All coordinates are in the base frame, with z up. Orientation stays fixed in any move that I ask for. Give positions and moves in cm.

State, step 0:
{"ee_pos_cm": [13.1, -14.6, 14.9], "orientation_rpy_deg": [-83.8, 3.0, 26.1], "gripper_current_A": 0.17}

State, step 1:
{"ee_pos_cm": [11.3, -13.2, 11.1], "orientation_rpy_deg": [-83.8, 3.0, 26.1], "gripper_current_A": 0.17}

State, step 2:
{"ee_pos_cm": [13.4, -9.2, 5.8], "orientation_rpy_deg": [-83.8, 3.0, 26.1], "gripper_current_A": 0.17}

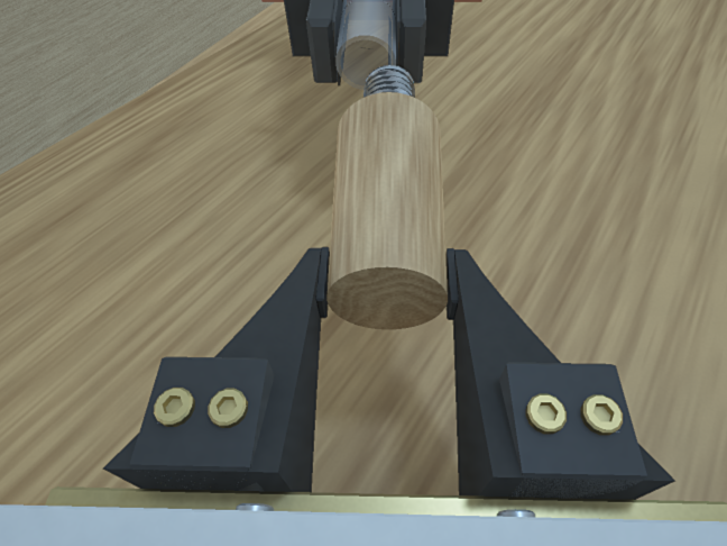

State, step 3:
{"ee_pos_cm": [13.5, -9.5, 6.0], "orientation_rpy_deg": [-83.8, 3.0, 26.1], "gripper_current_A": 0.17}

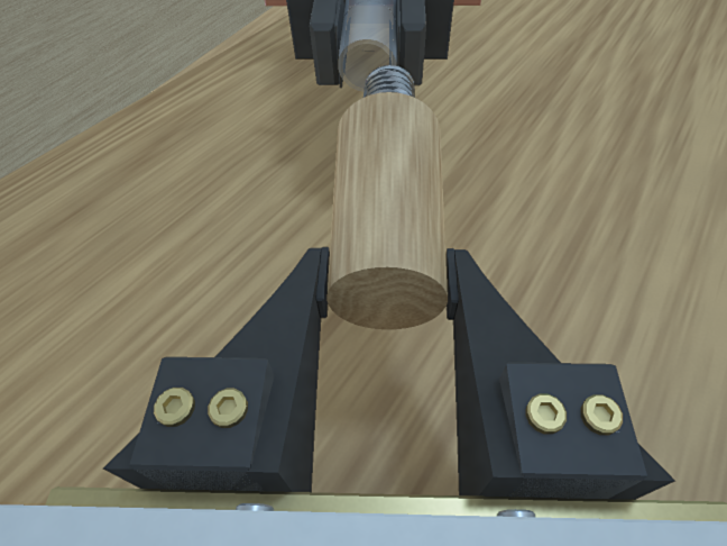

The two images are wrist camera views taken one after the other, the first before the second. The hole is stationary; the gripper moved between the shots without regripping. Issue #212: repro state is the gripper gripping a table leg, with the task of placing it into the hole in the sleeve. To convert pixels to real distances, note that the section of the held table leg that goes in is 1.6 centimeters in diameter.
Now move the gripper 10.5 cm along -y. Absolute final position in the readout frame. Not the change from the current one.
[13.5, -20.0, 6.0]

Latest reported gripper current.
0.17 A
